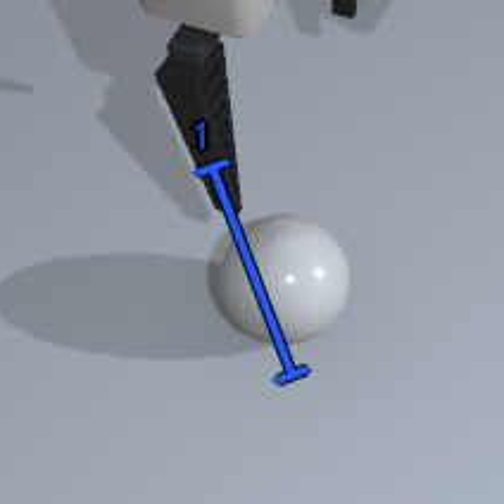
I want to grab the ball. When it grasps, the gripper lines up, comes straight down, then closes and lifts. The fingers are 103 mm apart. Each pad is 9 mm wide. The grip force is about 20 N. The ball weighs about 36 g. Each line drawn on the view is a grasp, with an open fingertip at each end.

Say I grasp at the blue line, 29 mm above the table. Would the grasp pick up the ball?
Yes.
